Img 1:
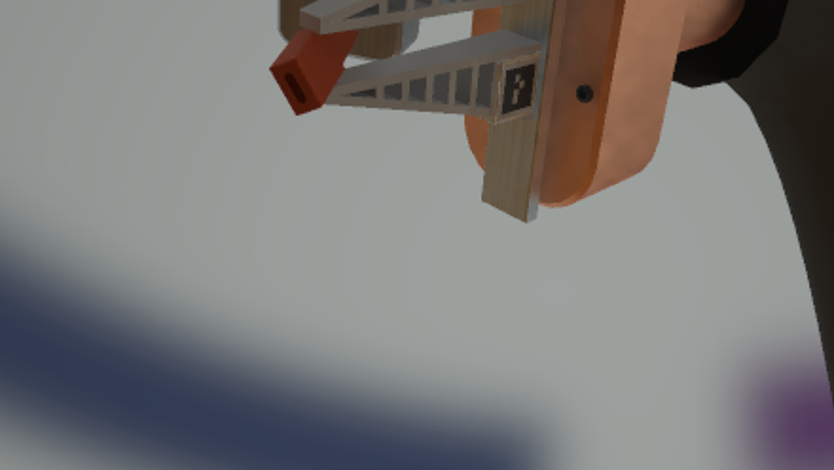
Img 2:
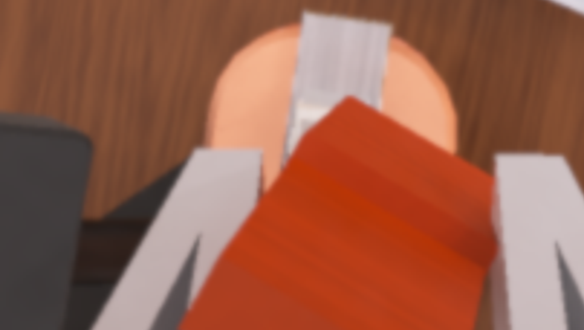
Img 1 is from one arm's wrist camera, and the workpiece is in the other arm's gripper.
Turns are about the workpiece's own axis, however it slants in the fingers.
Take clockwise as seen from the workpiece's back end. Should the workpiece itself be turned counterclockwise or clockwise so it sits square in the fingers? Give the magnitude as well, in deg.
28° counterclockwise
